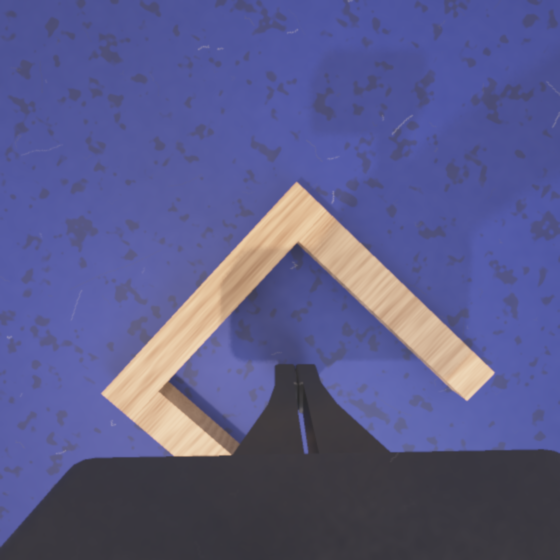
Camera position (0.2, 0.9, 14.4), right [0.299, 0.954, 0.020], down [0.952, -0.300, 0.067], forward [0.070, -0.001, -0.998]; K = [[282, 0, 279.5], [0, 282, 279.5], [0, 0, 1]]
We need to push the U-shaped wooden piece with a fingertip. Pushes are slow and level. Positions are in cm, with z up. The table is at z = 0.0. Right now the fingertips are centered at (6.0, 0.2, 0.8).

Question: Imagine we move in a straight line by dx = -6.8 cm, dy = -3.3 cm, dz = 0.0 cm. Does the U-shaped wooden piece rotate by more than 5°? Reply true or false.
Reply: false
